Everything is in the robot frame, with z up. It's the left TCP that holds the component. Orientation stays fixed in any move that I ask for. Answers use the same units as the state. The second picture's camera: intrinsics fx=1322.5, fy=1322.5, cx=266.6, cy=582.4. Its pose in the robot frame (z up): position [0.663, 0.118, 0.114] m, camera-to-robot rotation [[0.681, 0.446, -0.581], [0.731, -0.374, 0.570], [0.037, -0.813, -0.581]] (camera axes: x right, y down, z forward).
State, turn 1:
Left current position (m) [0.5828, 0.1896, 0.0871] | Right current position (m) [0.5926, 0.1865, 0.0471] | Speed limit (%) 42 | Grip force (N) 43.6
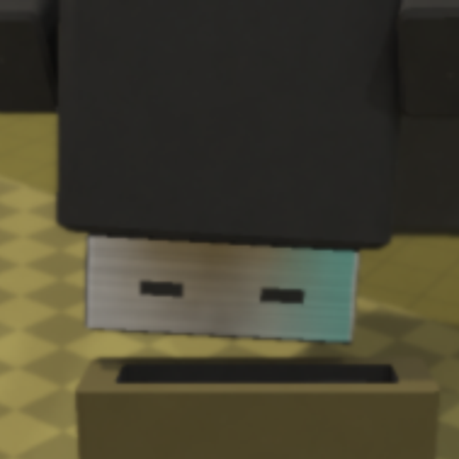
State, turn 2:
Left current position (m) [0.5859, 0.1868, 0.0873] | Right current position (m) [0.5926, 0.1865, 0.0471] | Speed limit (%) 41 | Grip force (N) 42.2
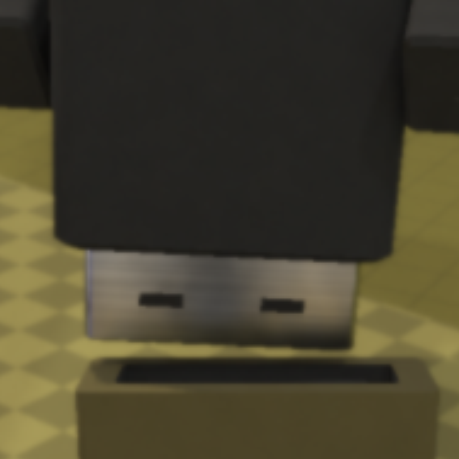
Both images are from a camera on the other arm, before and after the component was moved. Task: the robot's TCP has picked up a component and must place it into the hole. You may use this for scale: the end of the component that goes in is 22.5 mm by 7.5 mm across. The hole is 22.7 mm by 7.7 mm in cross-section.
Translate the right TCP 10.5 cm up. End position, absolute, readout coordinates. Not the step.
[0.5926, 0.1865, 0.1521]
